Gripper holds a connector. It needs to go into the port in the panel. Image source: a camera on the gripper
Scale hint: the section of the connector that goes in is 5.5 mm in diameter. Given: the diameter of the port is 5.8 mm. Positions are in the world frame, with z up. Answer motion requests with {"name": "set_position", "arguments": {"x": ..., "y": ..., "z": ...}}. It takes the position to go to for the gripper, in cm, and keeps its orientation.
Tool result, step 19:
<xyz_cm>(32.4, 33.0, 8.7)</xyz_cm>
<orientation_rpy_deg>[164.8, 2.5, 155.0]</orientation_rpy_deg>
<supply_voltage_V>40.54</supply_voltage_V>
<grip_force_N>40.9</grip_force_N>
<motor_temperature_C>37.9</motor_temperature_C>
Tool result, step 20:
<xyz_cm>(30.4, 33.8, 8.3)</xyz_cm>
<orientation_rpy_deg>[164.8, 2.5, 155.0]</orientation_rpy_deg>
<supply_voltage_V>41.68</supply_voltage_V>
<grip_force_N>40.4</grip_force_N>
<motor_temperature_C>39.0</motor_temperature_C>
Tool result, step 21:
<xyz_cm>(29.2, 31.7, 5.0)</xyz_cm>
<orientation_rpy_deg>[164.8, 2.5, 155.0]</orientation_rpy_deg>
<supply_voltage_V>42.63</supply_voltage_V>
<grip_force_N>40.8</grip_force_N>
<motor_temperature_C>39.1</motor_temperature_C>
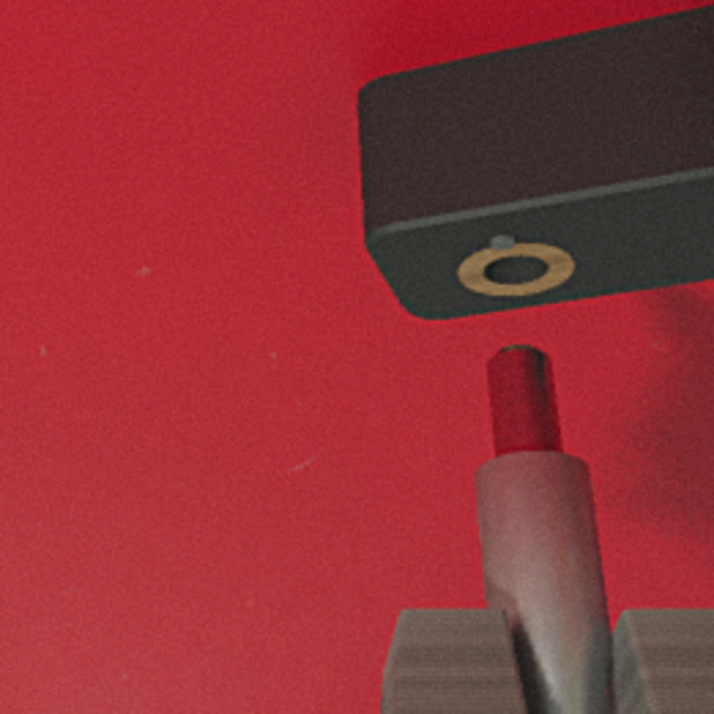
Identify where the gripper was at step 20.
(30.4, 33.8, 8.3)
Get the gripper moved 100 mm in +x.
{"name": "set_position", "arguments": {"x": 39.2, "y": 31.7, "z": 5.0}}
